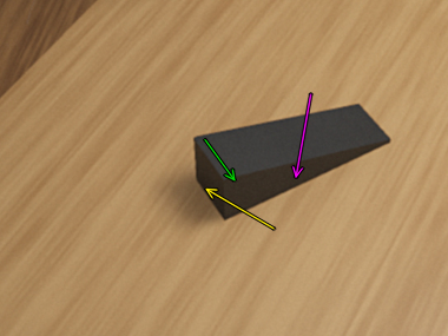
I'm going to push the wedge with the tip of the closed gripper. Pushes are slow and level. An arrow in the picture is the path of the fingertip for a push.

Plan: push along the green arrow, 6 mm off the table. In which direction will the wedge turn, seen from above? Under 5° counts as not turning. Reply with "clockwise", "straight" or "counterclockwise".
counterclockwise

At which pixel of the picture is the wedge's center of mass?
(272, 157)

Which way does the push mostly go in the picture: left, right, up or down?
down

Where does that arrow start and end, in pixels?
From (205, 139) to (234, 179)
